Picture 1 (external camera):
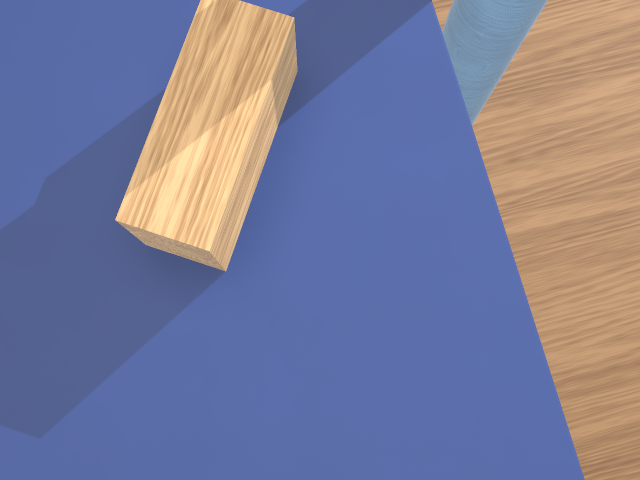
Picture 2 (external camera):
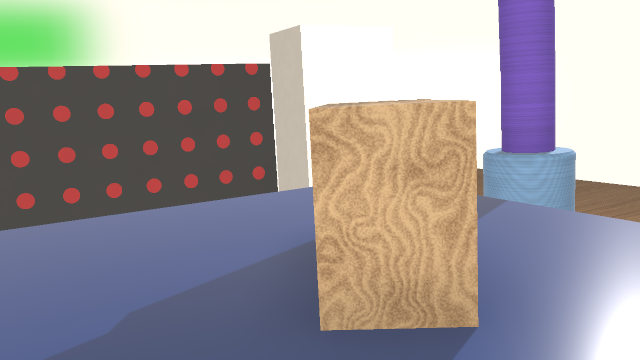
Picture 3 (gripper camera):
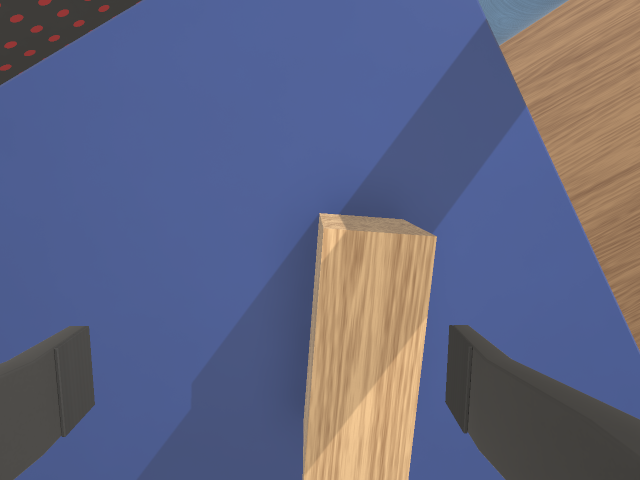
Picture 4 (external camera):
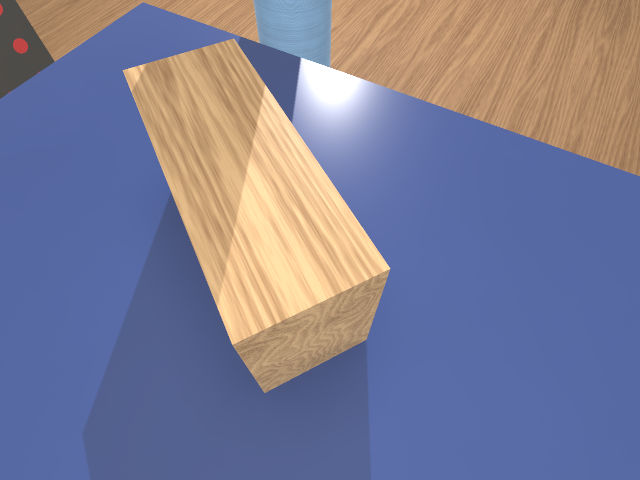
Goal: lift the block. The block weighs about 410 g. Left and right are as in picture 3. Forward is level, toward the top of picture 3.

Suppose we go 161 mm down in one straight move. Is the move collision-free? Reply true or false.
false
